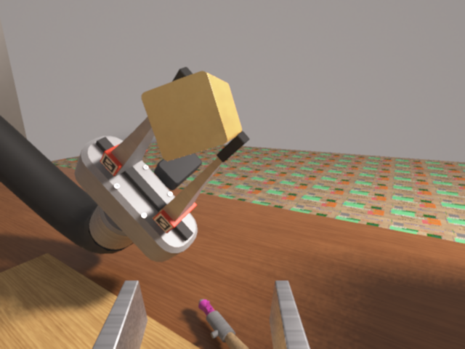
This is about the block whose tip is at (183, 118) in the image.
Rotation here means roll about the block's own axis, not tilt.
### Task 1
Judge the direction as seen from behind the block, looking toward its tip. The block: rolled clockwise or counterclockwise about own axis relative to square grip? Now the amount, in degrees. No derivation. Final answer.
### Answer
25 degrees counterclockwise
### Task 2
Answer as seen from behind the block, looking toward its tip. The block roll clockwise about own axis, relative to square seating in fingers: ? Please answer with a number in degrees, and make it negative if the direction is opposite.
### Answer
-25
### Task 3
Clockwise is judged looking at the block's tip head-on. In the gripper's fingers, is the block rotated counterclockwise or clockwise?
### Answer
Clockwise
